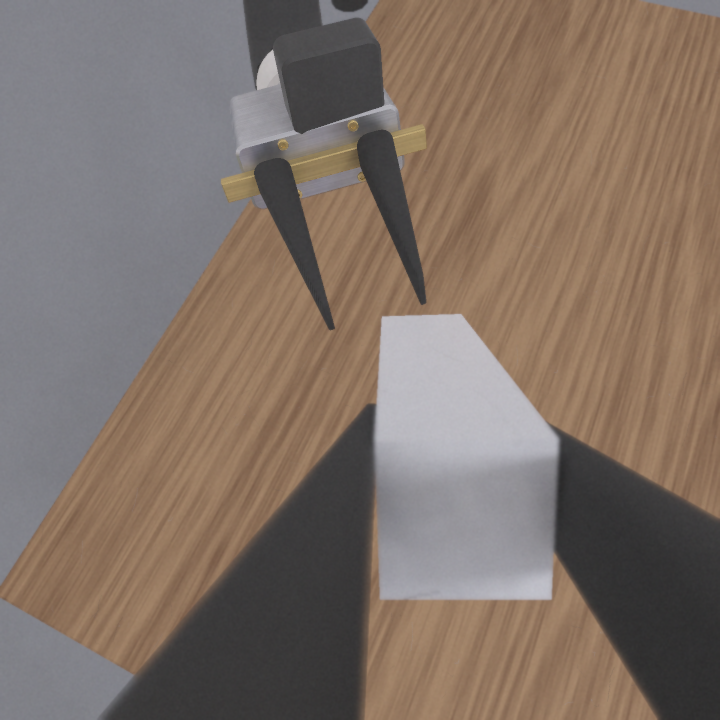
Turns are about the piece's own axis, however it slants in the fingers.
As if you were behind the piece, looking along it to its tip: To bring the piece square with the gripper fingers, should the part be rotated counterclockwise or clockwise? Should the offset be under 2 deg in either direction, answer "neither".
Clockwise
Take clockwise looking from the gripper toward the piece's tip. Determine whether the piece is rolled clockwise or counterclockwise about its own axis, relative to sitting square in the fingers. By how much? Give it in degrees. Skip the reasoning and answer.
Counterclockwise, 4 deg
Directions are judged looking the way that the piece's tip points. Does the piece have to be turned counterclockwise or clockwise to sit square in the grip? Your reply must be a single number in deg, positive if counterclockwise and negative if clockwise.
-4
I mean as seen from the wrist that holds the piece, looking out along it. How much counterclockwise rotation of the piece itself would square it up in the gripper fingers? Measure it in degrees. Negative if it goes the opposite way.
-4
